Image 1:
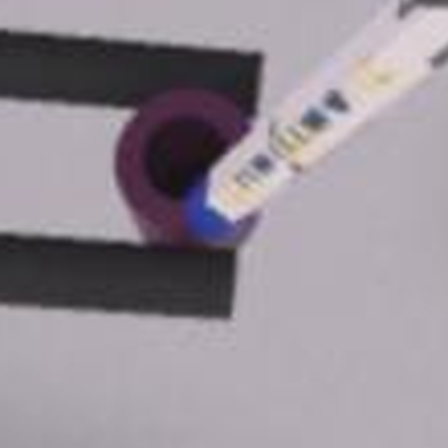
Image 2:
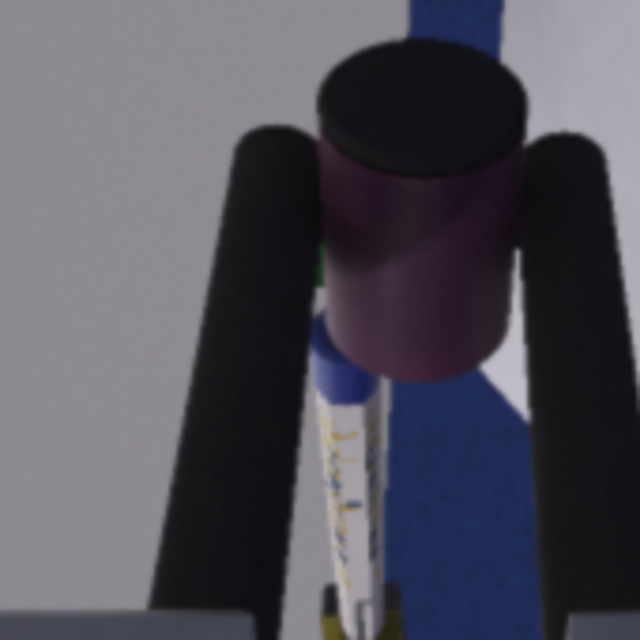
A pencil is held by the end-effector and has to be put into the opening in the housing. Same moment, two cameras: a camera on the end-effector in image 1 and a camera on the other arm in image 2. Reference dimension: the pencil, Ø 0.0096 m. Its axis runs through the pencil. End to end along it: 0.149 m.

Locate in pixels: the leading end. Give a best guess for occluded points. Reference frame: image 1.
(215, 207)
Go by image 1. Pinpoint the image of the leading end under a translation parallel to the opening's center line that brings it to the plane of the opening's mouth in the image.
(218, 220)
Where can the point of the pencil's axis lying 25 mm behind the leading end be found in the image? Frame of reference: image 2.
(349, 409)
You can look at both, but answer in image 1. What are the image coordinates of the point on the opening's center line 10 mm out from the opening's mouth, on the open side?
(183, 142)
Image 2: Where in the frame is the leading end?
(344, 328)
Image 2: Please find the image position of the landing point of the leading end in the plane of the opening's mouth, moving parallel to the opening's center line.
(343, 275)
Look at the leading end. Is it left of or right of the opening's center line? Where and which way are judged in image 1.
right
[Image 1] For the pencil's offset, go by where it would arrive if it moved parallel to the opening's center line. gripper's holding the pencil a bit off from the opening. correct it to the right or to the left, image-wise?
to the left
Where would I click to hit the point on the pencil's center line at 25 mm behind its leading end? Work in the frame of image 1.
(252, 176)
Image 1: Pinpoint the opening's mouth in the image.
(186, 157)
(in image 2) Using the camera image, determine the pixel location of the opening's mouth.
(418, 312)
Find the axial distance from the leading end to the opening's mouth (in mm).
10
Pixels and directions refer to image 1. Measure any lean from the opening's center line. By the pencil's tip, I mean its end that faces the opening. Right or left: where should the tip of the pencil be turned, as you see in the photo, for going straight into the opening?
right
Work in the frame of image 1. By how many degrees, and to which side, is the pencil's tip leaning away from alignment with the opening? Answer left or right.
15 degrees, left
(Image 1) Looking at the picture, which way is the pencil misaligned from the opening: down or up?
Down
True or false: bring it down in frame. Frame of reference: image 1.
False
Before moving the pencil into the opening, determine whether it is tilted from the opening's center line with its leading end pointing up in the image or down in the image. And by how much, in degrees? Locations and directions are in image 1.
1° up
